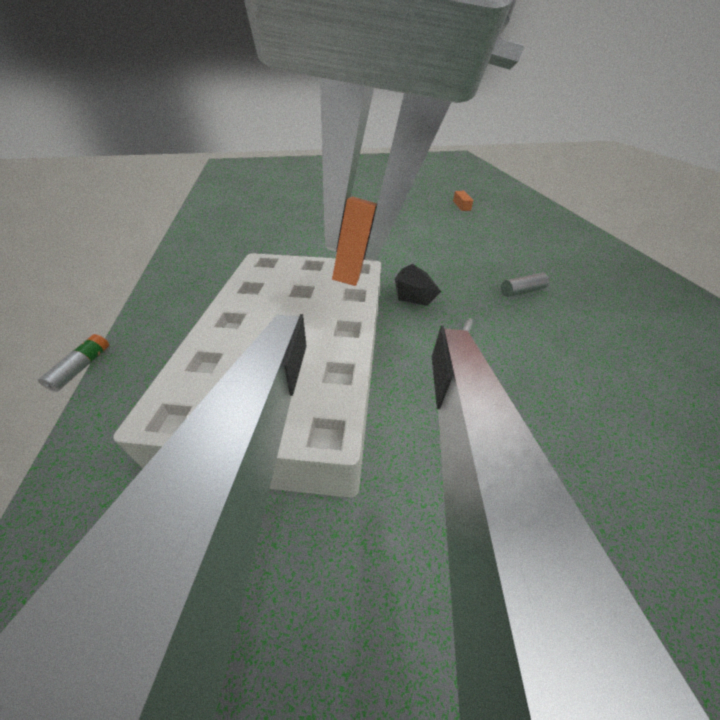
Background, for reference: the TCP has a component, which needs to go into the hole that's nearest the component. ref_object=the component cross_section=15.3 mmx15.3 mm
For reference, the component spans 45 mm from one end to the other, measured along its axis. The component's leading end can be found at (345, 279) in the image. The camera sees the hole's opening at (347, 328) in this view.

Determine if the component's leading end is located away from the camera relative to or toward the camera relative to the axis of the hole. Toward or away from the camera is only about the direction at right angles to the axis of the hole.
toward
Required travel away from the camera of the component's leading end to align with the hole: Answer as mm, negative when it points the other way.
3
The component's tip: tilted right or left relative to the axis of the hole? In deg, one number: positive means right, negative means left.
-13
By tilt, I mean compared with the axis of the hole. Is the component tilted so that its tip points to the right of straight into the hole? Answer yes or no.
no
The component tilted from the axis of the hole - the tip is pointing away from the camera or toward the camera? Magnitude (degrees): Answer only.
toward, 12°
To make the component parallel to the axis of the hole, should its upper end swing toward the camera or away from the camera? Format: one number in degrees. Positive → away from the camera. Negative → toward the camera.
-12
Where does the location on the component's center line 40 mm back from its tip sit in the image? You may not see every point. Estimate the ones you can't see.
(360, 211)
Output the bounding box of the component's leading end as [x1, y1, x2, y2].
[332, 273, 358, 286]
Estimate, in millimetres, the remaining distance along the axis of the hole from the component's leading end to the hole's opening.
41 mm
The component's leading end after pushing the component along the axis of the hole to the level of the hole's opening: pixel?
(346, 330)
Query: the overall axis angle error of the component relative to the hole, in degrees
18°
